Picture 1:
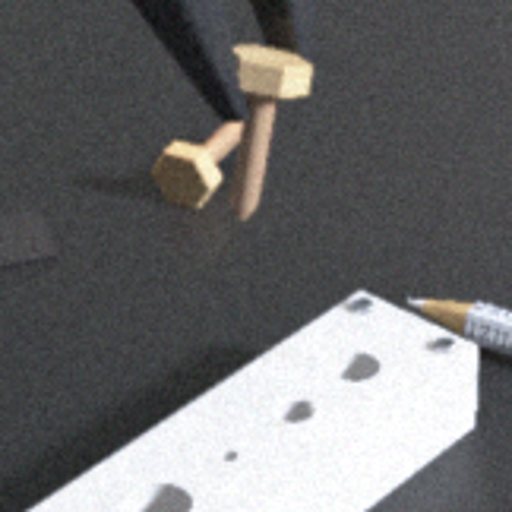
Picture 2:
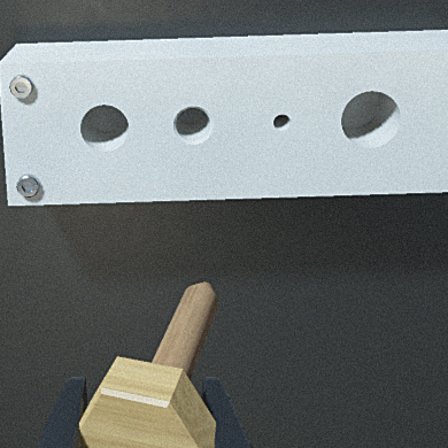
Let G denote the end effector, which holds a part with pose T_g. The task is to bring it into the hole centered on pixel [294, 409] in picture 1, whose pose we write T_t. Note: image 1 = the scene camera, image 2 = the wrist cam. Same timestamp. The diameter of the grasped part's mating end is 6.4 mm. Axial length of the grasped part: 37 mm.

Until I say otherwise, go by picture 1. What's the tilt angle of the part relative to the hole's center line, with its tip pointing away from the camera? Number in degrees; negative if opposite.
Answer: -16

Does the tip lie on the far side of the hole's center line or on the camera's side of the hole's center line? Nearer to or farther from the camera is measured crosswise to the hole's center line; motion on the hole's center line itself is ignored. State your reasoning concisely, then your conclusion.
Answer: Picture 1: tip at (240, 217), hole at (294, 409)
Picture 2: tip at (205, 288), hole at (193, 125)
Let g be the gap along the axis, d the offset away from picture 1's camera, and s the offset to the right in picture 1
s ≈ -10.7 mm
In picture 1 it looks 42.6 mm out along the axis: 0.79 g + 0.61 d + 0.01 s = 42.6
In picture 2 it looks -4.4 mm across the axis (right is positive): -0.85 d - 0.53 s = -4.4
Solving: g = 44.9 mm, d = 11.8 mm
Final answer: Far side

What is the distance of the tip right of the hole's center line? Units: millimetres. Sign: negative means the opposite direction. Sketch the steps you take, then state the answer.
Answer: Tip at (240, 217), hole at (294, 409)
Gap along the axis ≈ 44.8 mm
Pushed straight in, it lands at (246, 380)
Its miss has a component of 47.0 px left
Scale that way ≈ 4.37 px/mm
Offset = 47.0 / 4.37 = 10.8 mm
Final answer: -10.8
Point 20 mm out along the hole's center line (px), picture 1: (292, 338)
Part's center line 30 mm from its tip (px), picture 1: (263, 86)
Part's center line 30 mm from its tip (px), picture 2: (153, 412)
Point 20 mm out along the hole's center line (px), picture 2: (200, 155)
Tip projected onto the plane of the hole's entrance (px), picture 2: (189, 186)
